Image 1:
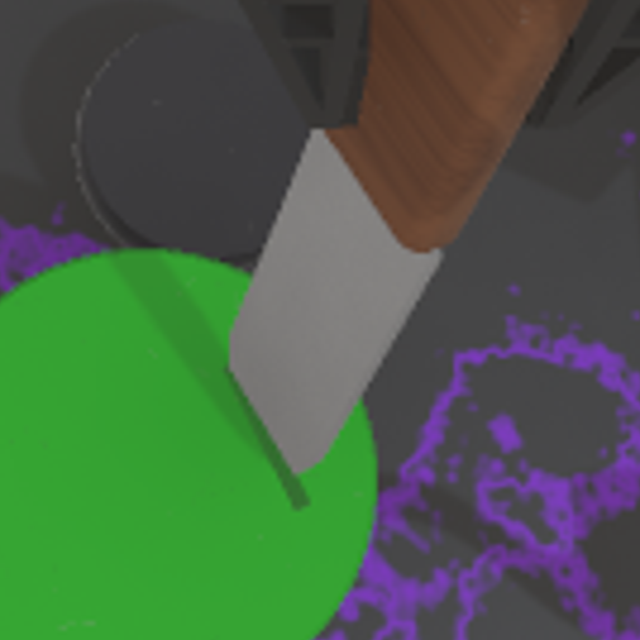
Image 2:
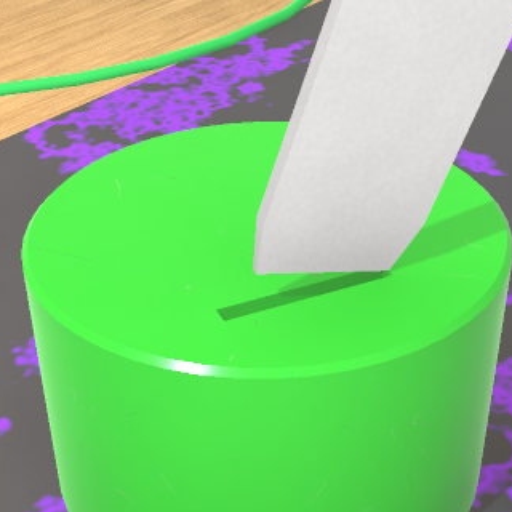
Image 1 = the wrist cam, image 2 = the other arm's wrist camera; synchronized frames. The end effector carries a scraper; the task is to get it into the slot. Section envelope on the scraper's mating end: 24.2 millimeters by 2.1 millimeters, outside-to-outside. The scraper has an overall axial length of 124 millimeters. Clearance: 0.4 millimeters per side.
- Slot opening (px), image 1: [266, 435]
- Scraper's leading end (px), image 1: [264, 419]
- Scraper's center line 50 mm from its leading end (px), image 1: [346, 251]
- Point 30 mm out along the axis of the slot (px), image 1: [307, 407]
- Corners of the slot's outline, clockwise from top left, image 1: [221, 368], [238, 360], [311, 503], [295, 511]
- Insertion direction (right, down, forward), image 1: [-0.17, 0.36, 0.92]
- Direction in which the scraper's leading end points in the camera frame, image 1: [-0.20, 0.62, 0.76]
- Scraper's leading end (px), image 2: [322, 269]
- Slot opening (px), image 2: [305, 292]
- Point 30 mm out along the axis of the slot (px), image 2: [309, 78]
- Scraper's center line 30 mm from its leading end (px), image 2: [406, 65]
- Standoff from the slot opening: 3.0 mm
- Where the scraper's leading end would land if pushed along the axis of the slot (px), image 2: [322, 288]
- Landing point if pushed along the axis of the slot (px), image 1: [260, 421]
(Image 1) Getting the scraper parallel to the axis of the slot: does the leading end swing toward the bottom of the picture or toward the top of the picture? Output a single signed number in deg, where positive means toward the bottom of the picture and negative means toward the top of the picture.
-17
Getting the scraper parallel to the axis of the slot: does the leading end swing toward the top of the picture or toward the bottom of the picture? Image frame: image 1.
Up
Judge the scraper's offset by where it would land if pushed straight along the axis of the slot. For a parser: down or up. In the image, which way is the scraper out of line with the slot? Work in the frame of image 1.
up
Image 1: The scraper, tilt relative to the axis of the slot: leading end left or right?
Left
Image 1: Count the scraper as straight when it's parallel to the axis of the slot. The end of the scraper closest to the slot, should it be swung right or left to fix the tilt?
It should be swung right.
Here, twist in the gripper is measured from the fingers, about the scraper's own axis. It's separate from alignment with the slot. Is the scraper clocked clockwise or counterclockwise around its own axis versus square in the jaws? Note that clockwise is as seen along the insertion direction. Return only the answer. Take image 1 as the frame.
Counterclockwise
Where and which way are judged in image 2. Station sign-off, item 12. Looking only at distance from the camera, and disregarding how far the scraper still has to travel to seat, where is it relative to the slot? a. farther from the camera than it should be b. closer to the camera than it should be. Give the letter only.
a
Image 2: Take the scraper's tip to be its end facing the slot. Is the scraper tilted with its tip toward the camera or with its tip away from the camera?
It's tilted 2° with its tip away from the camera.
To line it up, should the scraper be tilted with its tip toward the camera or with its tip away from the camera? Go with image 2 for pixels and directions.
Tilt it 2° with its tip toward the camera.
